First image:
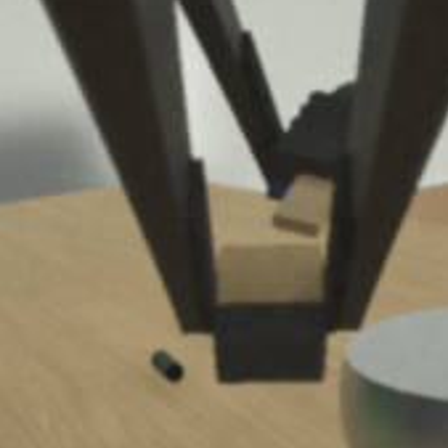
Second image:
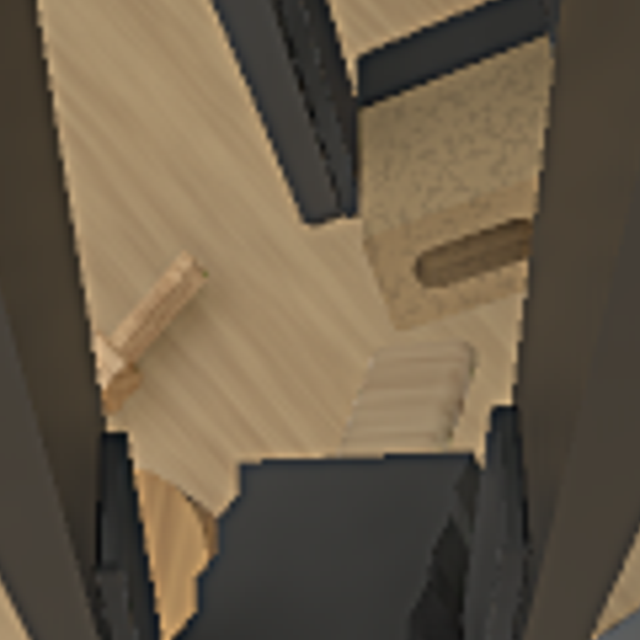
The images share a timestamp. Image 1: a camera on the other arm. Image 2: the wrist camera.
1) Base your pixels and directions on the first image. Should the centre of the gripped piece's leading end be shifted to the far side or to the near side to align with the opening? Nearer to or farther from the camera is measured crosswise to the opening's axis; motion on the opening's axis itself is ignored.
far side

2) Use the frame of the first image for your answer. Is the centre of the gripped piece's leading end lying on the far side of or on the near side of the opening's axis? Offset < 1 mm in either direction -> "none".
near side

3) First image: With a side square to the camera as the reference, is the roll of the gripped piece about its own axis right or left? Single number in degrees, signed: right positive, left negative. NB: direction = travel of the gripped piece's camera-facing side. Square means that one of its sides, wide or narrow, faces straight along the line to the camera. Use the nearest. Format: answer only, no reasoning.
-21

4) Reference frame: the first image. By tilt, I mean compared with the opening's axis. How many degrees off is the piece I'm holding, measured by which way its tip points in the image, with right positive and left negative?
-21°

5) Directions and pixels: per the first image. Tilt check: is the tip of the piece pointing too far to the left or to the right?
left

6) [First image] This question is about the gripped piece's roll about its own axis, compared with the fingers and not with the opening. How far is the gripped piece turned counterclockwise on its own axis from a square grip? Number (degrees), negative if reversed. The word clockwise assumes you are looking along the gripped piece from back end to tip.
24
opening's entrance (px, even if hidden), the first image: [269, 271]
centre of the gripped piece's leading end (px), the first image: [295, 226]
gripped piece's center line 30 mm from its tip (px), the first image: [342, 148]
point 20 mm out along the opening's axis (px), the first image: [269, 209]
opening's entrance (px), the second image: [477, 254]
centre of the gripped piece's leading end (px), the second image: [426, 354]
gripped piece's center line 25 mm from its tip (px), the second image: [337, 603]
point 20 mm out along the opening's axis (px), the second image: [490, 431]
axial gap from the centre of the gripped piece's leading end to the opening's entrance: 11 mm
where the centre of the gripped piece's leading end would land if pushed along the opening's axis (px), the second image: [420, 257]
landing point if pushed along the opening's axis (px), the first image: [296, 262]
